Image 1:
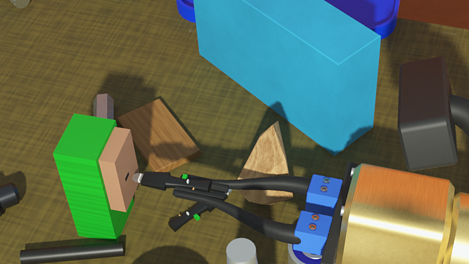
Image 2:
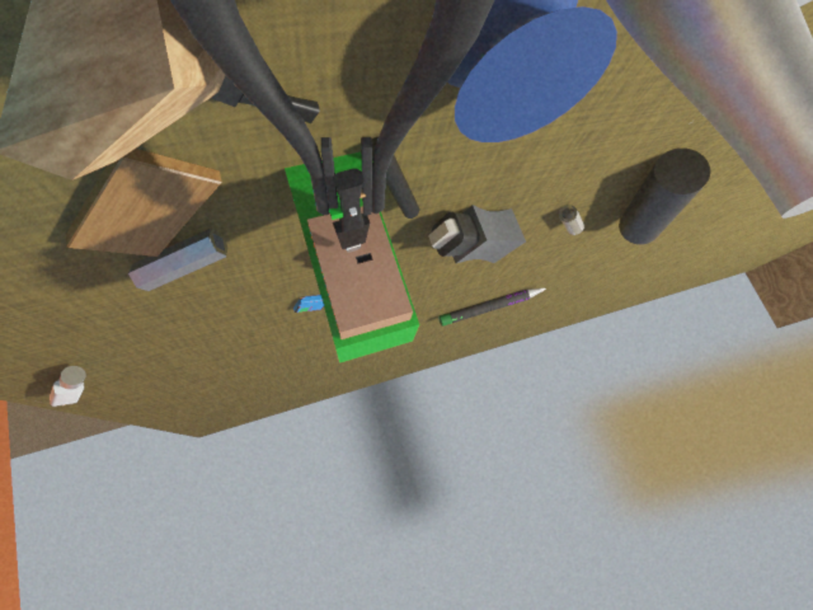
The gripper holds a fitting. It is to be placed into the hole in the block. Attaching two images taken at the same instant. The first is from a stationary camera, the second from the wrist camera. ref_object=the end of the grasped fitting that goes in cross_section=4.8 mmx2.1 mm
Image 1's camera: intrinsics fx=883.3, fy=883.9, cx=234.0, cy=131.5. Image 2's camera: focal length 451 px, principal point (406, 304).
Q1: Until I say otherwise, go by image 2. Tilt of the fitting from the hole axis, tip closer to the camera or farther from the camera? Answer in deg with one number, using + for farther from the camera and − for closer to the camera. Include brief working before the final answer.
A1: Tip at (353, 249)
30 mm back along its center line: (350, 208)
If it were straight, that would be at (350, 203)
The difference has a component of 5.0 px closer to the camera
At about 3.16 px/mm, that's 5.0 / 3.16 = 1.6 mm
Its tail end leans asin(1.6 / 30) = 3° that way, so its tip points farther from the camera
So: +3
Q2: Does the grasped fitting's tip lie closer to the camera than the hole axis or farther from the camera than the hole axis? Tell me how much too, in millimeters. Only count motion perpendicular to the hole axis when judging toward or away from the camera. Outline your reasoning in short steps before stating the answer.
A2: Image 2: tip at (353, 249), hole at (364, 258)
Image 1: tip at (132, 177), hole at (127, 176)
Let g be the gap along the axis, d the offset away from image 2's camera, and s the offset to the right in image 2
s ≈ -3.7 mm
In image 2 it looks 3.0 mm out along the axis: 0.41 g + 0.91 d + 0.03 s = 3.0
In image 1 it looks 3.2 mm out along the axis: 0.95 g + 0.2 d - 0.25 s = 3.2
Solving: g = 1.9 mm, d = 2.6 mm
So: 2.6 mm farther
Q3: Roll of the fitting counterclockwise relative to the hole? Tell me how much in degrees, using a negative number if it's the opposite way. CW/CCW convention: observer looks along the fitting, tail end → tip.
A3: +3
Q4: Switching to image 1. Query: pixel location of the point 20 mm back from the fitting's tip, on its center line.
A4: (166, 181)
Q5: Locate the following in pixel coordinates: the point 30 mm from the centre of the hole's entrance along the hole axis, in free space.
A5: (178, 185)
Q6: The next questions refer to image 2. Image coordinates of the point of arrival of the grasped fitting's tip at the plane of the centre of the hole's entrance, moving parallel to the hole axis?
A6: (353, 251)
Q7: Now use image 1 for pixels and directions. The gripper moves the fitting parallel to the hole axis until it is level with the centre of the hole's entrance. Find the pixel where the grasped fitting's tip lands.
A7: (129, 176)
